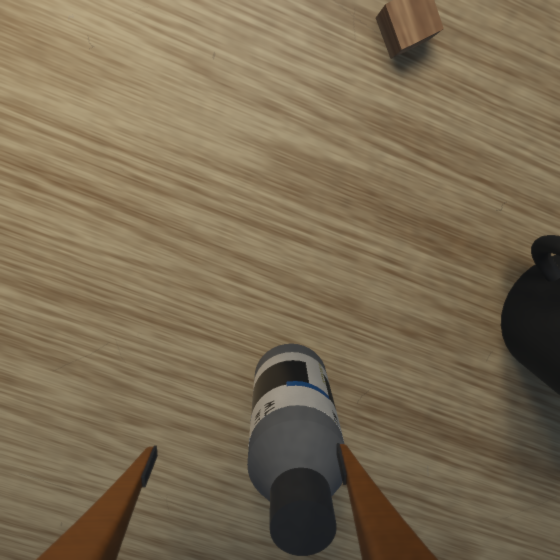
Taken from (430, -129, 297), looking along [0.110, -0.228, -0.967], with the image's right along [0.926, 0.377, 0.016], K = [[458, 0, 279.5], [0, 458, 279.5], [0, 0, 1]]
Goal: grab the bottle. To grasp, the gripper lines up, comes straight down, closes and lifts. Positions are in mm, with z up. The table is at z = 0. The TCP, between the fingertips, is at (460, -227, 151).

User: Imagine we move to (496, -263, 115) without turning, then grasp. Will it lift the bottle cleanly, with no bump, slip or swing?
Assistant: Yes
